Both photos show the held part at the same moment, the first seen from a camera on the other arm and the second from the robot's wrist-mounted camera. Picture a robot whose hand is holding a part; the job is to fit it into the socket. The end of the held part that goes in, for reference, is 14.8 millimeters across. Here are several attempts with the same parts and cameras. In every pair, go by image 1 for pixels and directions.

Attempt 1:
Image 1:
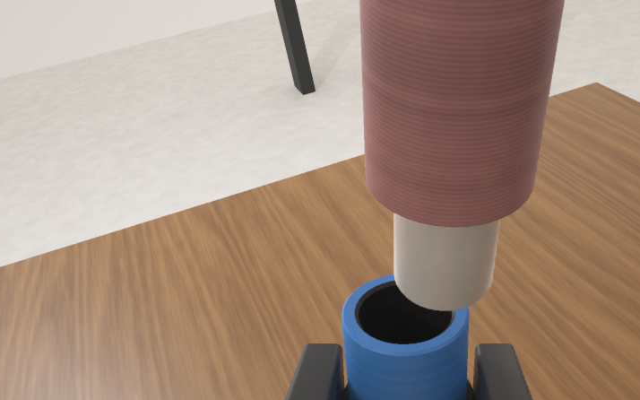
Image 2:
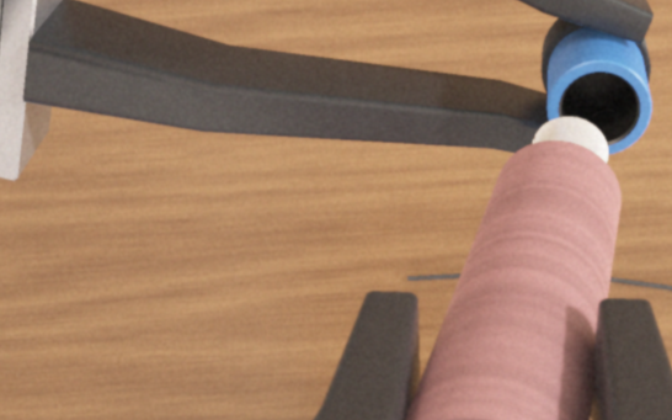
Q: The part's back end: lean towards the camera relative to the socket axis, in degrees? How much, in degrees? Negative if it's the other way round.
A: 7
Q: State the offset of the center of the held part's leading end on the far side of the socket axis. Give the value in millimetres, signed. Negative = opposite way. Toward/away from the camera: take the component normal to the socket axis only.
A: -4.0

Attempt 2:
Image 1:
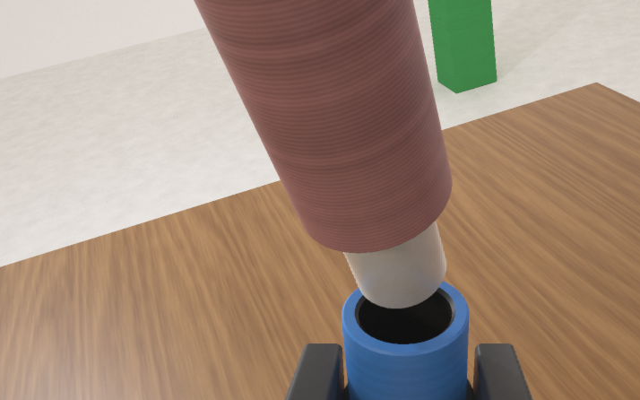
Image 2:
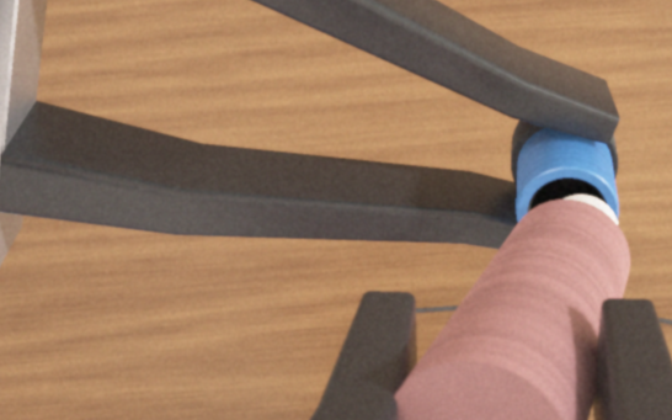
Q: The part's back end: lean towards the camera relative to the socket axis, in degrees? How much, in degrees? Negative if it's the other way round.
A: 15
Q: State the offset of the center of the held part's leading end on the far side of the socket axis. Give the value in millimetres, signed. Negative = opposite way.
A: 2.8

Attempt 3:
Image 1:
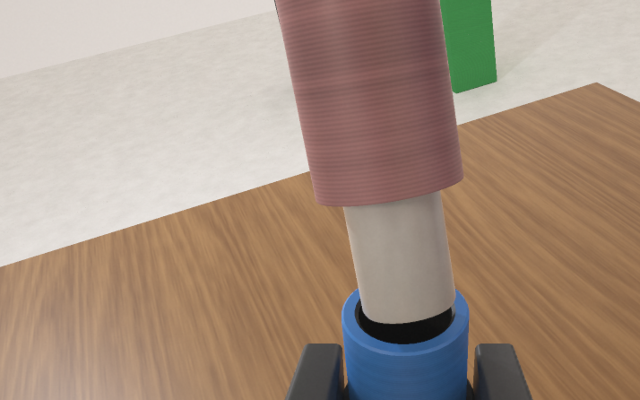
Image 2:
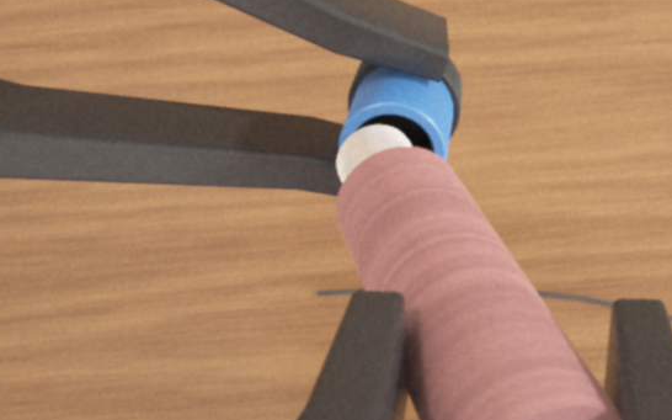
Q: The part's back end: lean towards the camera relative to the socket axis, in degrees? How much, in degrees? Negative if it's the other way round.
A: -19
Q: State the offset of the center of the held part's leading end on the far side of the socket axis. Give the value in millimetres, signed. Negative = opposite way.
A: -2.9

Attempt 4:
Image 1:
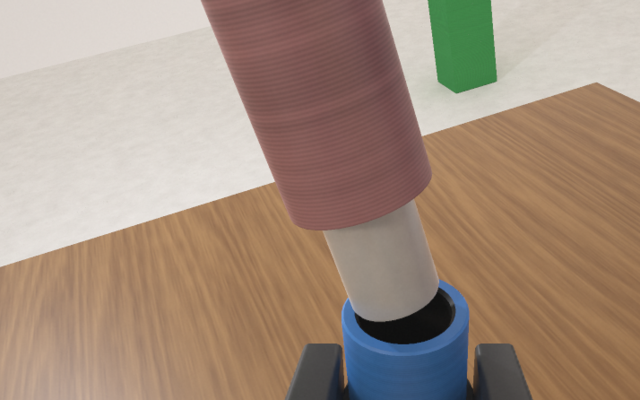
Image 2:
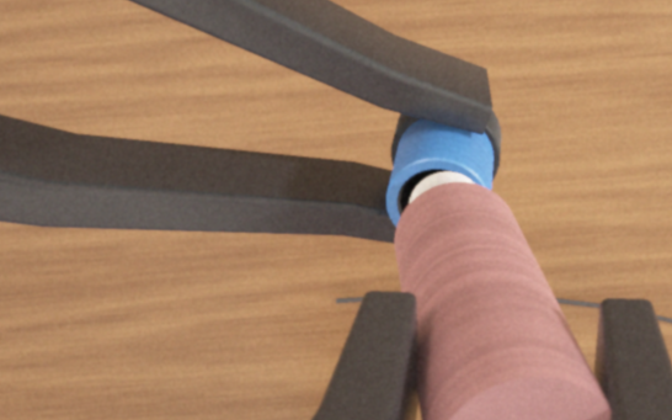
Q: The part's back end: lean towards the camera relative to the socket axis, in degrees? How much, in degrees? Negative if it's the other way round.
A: -7
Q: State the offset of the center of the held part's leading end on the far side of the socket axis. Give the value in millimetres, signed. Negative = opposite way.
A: 1.4

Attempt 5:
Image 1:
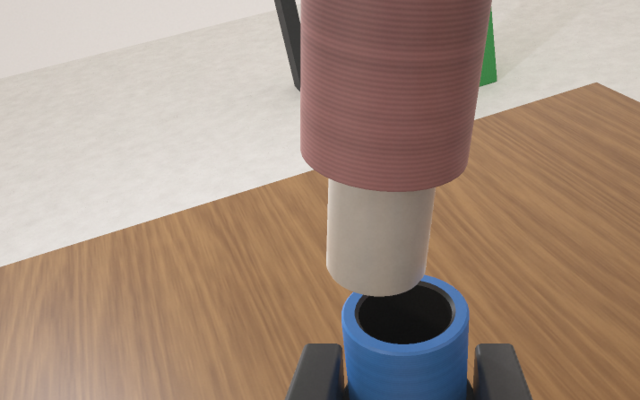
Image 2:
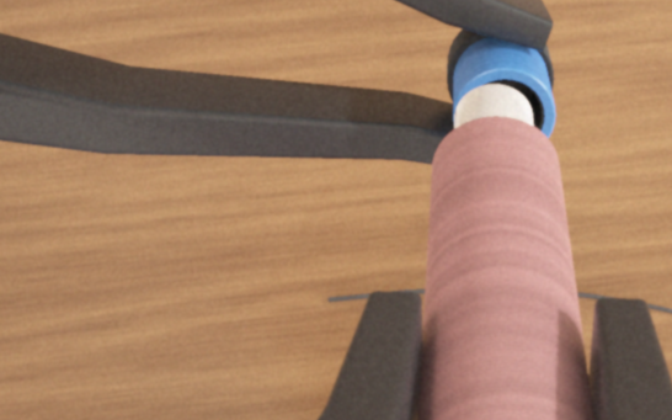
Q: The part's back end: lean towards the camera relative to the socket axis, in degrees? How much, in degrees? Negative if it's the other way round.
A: -1
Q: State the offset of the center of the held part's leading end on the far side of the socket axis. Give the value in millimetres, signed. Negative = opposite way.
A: -4.0

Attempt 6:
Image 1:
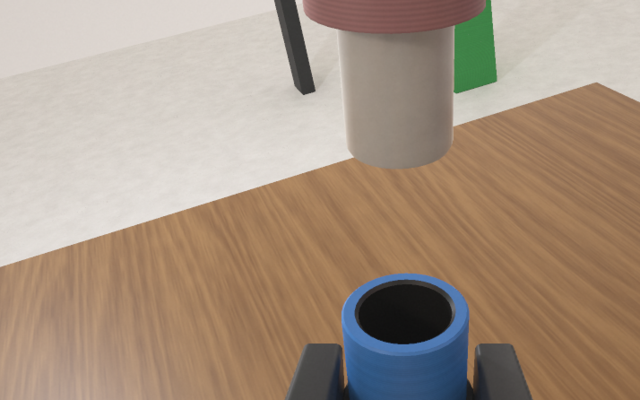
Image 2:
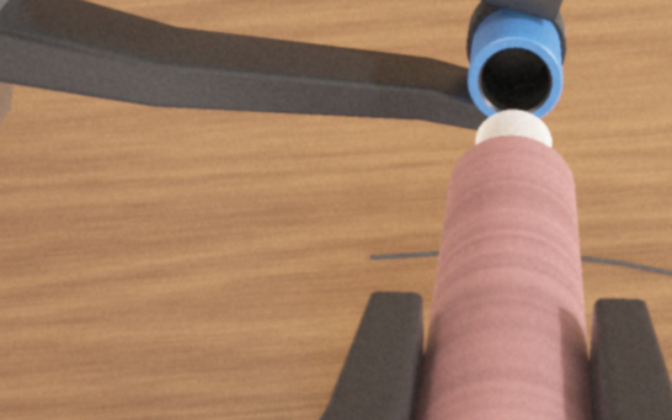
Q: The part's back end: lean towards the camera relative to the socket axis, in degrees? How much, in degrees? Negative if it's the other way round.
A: 0
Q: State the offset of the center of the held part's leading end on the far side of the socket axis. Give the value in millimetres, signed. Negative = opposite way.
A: 0.0
